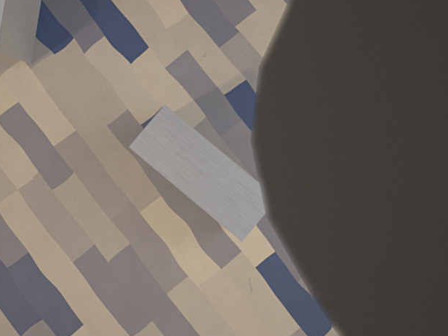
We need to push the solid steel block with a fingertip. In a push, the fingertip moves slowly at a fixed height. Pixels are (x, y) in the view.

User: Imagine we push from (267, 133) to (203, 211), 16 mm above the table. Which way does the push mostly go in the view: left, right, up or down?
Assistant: down

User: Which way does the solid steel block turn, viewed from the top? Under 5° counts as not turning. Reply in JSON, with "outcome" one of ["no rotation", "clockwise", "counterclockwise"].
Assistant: {"outcome": "clockwise"}
